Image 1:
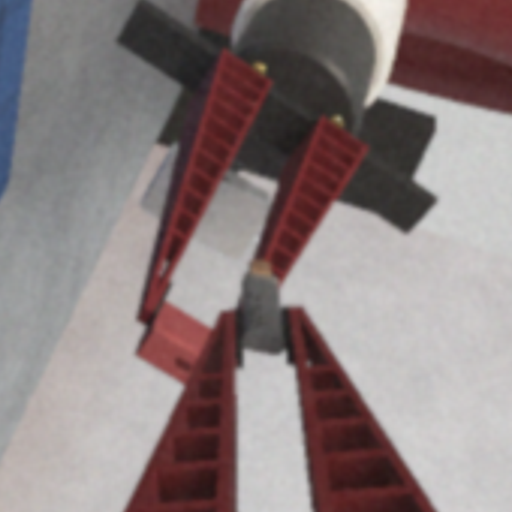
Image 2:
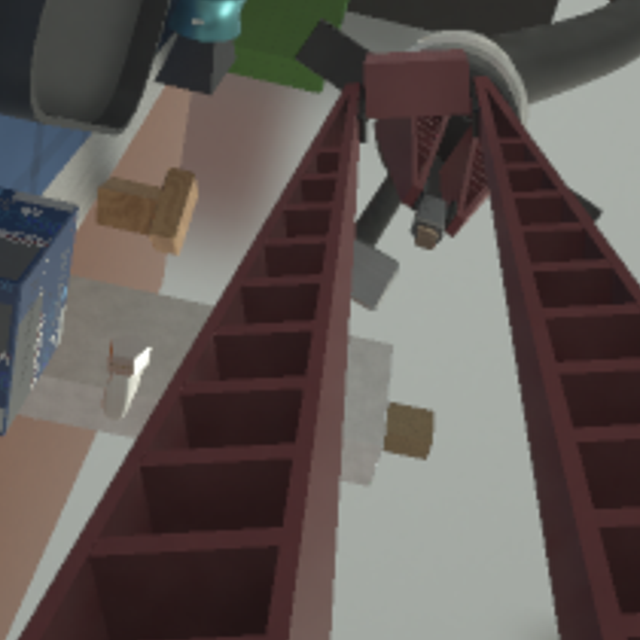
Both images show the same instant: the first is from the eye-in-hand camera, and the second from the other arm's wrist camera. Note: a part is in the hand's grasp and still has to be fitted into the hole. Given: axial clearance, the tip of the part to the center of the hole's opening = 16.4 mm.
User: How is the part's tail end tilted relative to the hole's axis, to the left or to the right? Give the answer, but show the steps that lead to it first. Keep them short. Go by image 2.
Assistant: Tip at x=424, y=243
30 mm back along its center line: x=431, y=211
If it were straight, that would be at x=422, y=204
The difference has a component of 8.2 px to the right
At about 3.97 px/mm, that's 8.2 / 3.97 = 2.1 mm
Its tail end leans asin(2.1 / 30) = 4° that way, so its tip points to the left
So: Right
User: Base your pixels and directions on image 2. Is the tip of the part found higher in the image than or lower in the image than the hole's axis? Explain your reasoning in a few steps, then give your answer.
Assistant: Tip at x=424, y=243, hole at x=426, y=75
Gap along the axis ≈ 16.4 mm
Pushed straight in, it lands at x=426, y=270
Its miss has a component of 194.4 px toward the bottom of the picture
Scale that way ≈ 4.92 px/mm
Offset = 194.4 / 4.92 = 39.5 mm
So: Lower
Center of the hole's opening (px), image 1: x=182, y=364
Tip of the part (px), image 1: x=258, y=265
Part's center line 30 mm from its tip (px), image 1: x=262, y=324
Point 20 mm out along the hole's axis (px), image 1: x=169, y=407
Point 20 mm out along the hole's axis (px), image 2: x=424, y=62
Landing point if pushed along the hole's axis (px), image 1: x=263, y=238
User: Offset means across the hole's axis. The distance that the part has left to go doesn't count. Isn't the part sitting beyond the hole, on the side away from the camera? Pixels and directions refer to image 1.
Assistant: No
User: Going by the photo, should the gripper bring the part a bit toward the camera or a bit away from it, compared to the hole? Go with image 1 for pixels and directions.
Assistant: A bit away from the camera, 37.7 mm.
